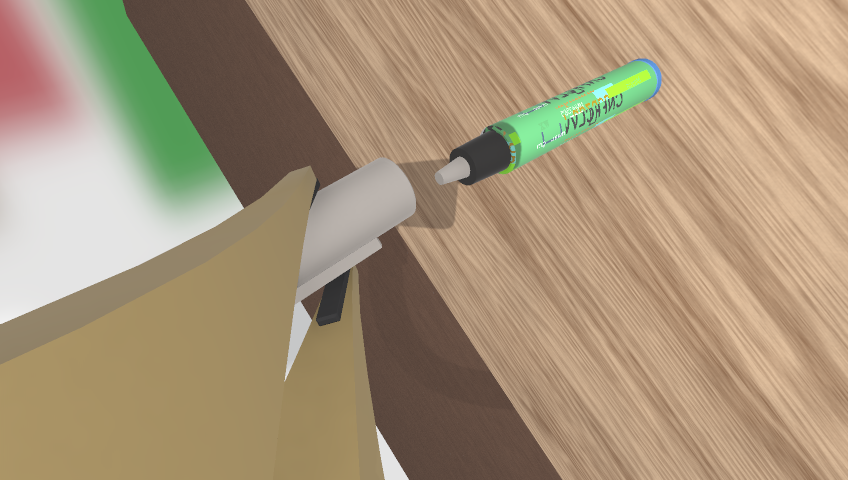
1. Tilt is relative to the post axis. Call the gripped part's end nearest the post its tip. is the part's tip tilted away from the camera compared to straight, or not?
no
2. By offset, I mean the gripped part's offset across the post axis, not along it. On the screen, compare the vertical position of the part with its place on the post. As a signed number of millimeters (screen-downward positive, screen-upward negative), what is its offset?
-3 mm
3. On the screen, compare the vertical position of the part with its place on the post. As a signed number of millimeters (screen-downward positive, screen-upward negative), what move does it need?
+3 mm
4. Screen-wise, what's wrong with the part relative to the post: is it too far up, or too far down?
It's too far up on the screen.
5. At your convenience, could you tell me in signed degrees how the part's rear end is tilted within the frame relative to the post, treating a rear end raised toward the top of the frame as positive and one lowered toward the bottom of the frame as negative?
-5°
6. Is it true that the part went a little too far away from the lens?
Yes
